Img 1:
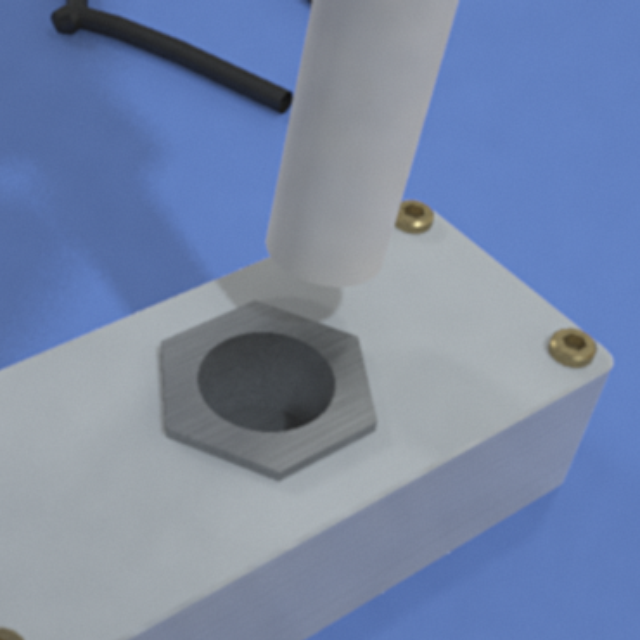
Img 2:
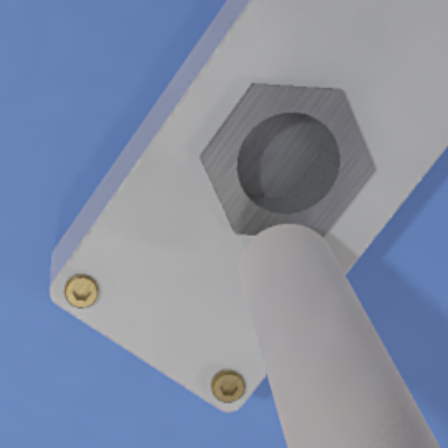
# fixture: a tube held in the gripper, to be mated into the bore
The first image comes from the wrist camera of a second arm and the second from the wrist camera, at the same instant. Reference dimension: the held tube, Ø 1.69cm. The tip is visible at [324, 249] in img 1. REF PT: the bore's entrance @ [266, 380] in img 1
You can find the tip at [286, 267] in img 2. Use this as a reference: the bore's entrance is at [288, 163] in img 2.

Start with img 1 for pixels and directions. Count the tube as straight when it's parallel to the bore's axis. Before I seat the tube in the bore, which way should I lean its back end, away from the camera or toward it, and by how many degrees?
Toward the camera, by 5 degrees.
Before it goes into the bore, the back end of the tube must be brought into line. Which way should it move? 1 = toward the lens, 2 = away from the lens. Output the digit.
1
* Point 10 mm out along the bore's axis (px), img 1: [271, 328]
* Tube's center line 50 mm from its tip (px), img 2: [340, 399]
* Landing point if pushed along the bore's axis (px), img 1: [316, 305]
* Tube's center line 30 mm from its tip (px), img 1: [372, 52]
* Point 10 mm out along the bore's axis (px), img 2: [300, 172]
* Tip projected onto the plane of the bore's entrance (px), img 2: [274, 253]
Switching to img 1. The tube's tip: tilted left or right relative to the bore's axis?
Left
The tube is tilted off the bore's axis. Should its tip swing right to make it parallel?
Yes
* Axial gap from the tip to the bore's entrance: 10.7 mm
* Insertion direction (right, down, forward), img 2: [0.04, -0.27, 0.96]
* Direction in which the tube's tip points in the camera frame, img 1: [-0.14, 0.71, 0.69]
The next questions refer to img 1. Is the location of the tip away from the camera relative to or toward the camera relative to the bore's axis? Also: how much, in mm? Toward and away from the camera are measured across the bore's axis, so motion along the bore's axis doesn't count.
Away, 16.5 mm
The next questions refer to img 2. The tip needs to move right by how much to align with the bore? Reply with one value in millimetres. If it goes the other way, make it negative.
1.5
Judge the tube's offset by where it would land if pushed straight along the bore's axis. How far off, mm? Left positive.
1.5 mm
